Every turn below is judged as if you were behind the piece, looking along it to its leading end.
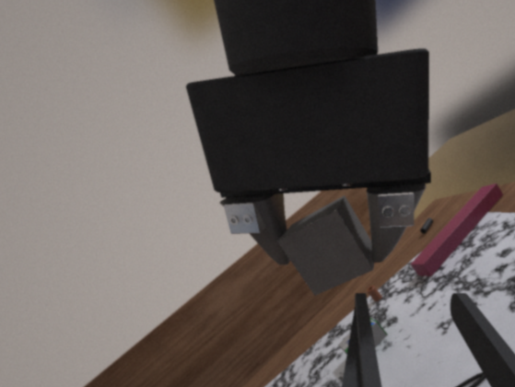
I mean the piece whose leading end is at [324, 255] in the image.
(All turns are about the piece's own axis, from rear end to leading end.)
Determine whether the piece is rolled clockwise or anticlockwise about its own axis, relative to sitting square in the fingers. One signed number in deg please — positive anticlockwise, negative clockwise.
-25
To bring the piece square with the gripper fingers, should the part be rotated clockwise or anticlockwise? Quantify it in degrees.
Anticlockwise, 25°
